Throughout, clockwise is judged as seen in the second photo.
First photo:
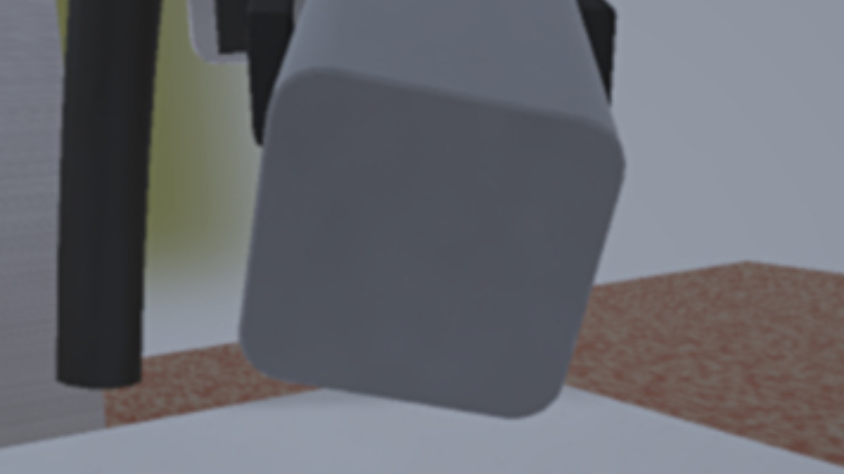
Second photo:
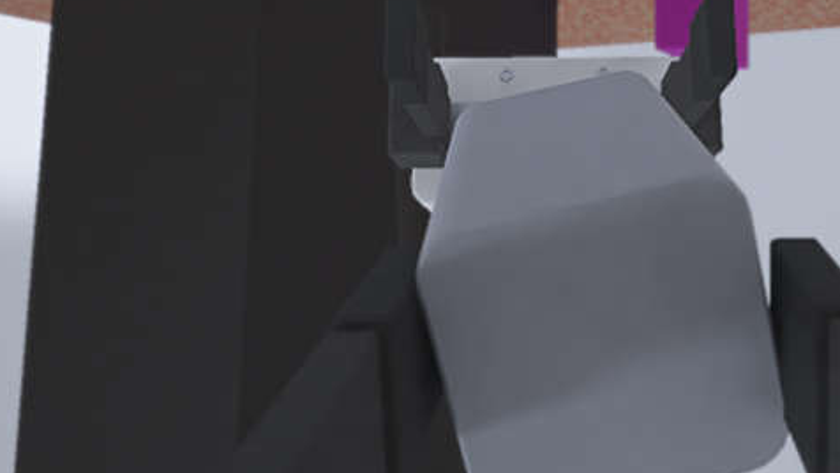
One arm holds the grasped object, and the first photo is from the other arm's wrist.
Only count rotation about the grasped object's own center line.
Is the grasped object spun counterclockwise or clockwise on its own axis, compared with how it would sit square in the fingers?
counterclockwise
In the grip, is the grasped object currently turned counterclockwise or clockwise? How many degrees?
11 degrees counterclockwise
